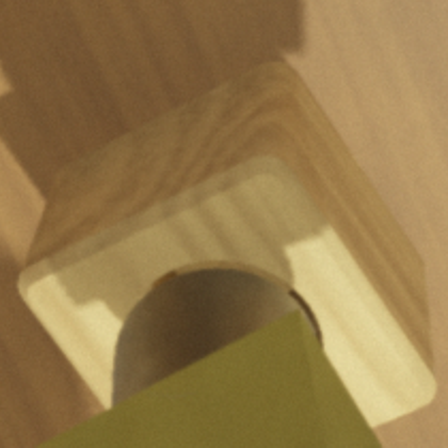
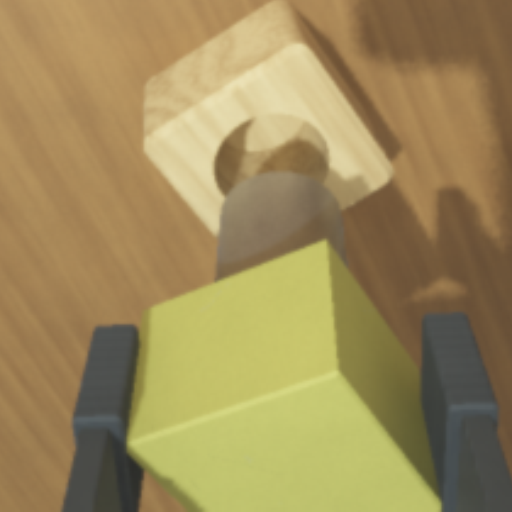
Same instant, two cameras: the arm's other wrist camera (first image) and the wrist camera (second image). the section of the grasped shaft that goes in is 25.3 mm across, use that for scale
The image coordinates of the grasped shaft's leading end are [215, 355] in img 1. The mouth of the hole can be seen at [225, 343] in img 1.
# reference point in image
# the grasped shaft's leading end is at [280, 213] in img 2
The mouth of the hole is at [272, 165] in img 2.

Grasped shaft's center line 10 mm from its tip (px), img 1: [219, 407]
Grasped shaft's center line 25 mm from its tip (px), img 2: [282, 319]
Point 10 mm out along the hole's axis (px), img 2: [279, 194]
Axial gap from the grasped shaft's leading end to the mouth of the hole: 8.9 mm
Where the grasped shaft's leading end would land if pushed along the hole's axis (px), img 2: [274, 186]
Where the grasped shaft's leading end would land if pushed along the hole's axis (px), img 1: [222, 307]
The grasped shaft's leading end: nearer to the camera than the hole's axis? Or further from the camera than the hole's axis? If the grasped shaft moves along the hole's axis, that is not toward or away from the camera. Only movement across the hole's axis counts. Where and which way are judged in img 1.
Nearer
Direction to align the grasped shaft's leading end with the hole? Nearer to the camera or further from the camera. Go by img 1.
Further
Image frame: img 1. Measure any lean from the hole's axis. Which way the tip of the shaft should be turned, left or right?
It should be turned to the right.
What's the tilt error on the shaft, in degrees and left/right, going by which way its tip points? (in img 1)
7° left
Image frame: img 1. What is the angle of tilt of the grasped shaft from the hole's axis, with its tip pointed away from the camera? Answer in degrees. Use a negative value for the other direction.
8
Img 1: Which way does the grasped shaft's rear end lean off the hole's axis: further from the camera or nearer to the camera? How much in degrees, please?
Nearer, 8 degrees
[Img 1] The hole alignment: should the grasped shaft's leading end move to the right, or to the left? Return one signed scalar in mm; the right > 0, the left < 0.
1.0
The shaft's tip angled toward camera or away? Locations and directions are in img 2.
toward
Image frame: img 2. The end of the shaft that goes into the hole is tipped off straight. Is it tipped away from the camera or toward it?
toward
